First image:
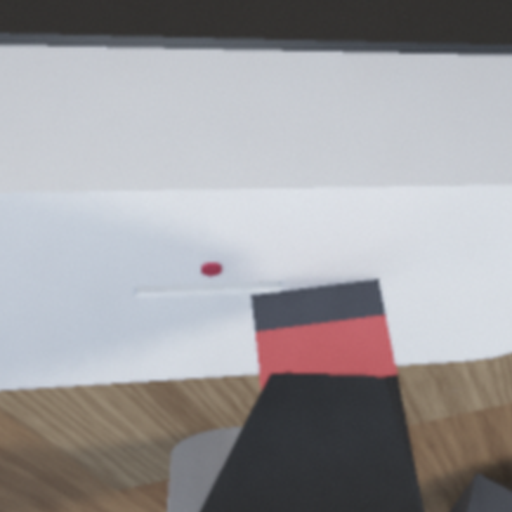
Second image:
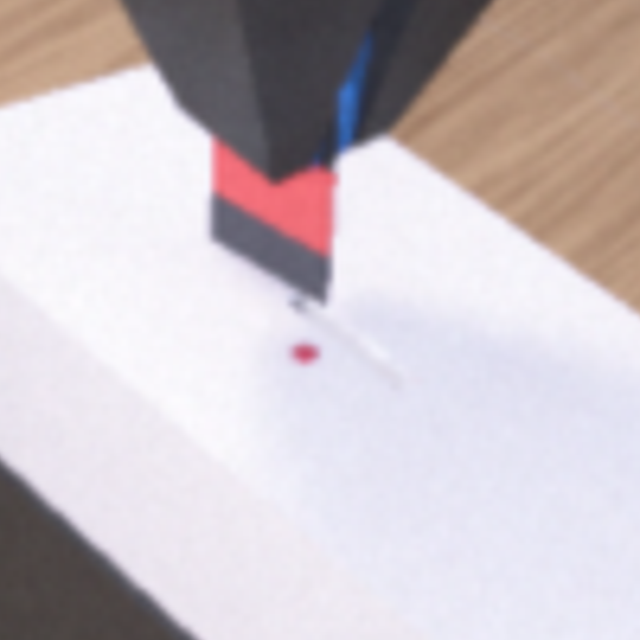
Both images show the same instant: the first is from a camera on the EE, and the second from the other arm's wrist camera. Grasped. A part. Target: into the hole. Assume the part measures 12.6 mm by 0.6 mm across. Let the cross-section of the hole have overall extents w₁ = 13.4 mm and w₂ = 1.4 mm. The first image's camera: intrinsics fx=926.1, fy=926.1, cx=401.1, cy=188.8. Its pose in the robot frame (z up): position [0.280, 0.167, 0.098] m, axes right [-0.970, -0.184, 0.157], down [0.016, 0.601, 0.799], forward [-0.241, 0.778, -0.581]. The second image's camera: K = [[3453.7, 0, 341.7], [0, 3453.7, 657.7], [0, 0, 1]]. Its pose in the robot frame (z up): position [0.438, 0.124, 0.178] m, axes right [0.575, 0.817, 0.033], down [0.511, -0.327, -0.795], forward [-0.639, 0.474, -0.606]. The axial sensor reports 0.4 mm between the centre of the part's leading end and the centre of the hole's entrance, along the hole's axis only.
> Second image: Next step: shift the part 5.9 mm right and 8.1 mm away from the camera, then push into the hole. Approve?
Not yet. That move goes the wrong way. Swing the part's back end 3.7 degrees toward the camera, pivoting on its tip. Roll it 6.1 degrees clockwise, as seen from its back end. Move the part 5.9 mm right and 8.1 mm toward the camera. Then guide it straight in.

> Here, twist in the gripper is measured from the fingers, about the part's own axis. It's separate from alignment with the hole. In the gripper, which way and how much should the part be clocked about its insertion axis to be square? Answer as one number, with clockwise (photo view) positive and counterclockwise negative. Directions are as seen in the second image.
-2.7°

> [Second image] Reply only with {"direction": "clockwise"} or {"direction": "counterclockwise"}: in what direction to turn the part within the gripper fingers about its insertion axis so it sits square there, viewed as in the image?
{"direction": "counterclockwise"}
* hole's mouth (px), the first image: (210, 288)
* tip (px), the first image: (315, 287)
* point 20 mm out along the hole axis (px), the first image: (219, 498)
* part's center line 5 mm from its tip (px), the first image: (322, 334)
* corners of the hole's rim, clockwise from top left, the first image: (136, 287), (282, 282), (280, 289), (137, 295)
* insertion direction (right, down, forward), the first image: [-0.16, -0.80, 0.58]
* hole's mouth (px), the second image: (350, 339)
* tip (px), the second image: (267, 271)
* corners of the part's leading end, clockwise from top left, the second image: (207, 239), (214, 236), (330, 304), (323, 306)
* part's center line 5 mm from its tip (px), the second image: (271, 207)
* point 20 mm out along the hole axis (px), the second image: (360, 78)
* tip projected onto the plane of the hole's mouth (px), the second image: (267, 275)
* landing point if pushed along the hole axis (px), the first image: (315, 284)
